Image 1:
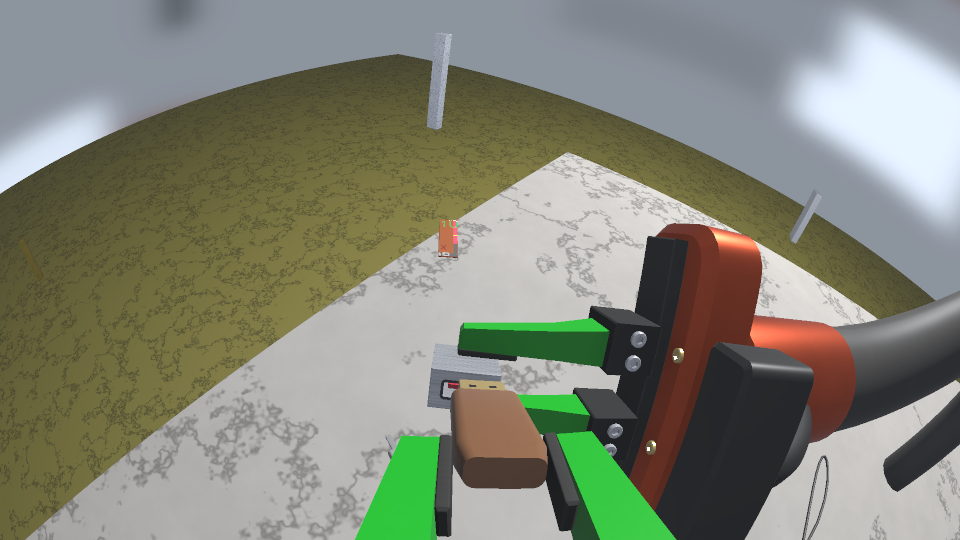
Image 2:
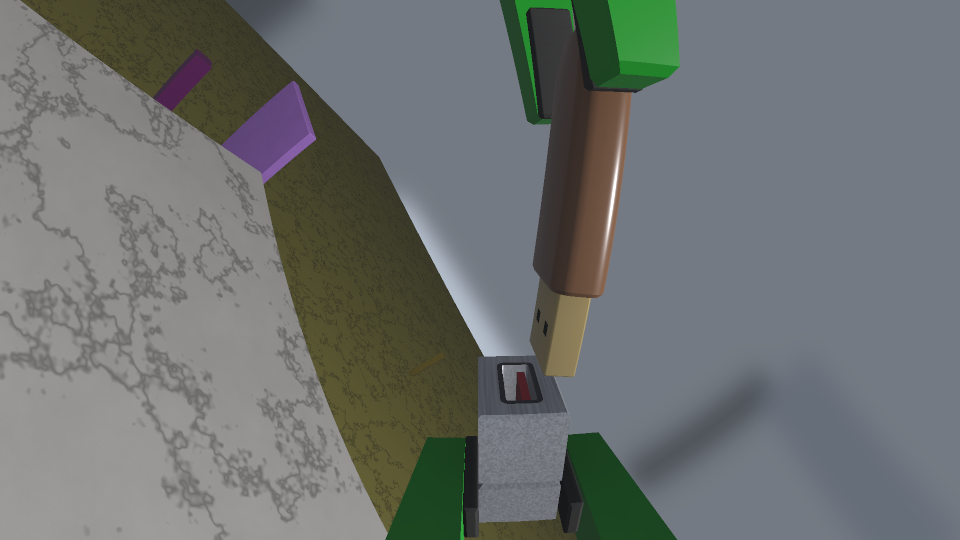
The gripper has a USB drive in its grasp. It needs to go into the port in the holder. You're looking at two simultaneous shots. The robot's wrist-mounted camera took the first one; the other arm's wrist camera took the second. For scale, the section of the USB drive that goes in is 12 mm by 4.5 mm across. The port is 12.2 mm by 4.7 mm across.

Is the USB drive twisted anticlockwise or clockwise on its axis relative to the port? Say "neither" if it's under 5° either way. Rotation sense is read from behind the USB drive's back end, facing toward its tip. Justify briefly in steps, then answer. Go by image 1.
Across its tip, its midline runs from (458, 386) to (501, 389)
Matched to the port, that would run from (458, 385) to (501, 389)
So it's rolled about 2° anticlockwise
Answer: neither
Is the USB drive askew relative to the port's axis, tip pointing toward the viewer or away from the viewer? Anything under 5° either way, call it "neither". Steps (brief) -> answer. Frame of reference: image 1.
If it were straight, the USB drive would be seen about 25° from end-on
It's seen about 18° from end-on
Its back end leans 25 - 18 = 7° toward the viewer, so its tip points away from the viewer
Answer: Away
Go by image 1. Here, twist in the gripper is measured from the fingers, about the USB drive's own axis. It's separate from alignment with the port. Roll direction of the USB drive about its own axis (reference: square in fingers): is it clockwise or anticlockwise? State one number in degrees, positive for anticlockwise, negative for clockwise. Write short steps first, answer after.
Across its tip, its midline runs from (458, 386) to (501, 389)
Square in the fingers, that would run from (458, 388) to (501, 387)
So it's rolled about 5° clockwise
Answer: -5
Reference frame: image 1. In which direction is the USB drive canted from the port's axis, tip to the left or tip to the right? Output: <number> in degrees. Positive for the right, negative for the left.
-2
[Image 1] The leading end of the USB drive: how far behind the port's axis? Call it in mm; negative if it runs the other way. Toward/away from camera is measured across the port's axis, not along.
-3.3
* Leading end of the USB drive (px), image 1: (480, 388)
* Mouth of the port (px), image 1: (464, 391)
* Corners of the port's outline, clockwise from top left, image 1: (444, 382), (486, 386), (483, 400), (442, 396)
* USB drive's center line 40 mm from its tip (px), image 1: (499, 453)
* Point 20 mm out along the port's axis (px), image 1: (466, 425)
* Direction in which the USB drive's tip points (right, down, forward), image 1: [-0.09, -0.01, 1.00]
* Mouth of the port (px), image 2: (518, 381)
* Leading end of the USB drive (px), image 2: (550, 358)
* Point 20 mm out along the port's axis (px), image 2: (521, 259)
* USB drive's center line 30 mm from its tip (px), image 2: (582, 152)
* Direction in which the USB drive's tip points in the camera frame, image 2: [-0.12, 0.97, 0.22]
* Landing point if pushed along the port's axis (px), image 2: (547, 391)
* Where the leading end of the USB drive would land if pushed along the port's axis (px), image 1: (478, 379)
